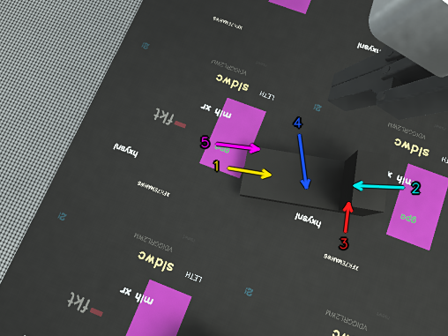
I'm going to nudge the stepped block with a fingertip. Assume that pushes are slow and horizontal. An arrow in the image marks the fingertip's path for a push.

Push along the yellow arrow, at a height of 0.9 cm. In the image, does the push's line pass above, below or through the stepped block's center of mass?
Through it

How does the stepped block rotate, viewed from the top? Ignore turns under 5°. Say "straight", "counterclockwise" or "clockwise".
straight
